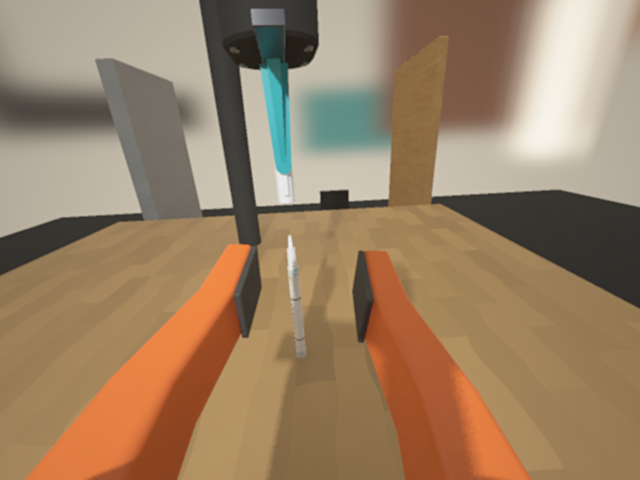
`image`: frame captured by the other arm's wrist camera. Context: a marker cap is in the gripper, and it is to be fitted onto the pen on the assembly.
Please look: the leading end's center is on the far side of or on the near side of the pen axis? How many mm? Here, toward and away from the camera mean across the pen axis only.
Can't tell exactly from this view: somewhere between 5.0 mm to the near side and 5.0 mm to the far side. I'd look again from closer, or from another side.

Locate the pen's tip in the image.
[289, 235]

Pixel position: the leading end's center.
[286, 201]

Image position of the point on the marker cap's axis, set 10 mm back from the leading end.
[285, 187]

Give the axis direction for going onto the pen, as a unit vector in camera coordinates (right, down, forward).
[0.05, 0.93, 0.37]

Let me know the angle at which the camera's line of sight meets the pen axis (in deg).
70

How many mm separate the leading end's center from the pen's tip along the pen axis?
27.2 mm

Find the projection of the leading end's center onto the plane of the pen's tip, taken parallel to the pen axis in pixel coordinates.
[290, 235]

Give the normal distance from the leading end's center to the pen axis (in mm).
0.1
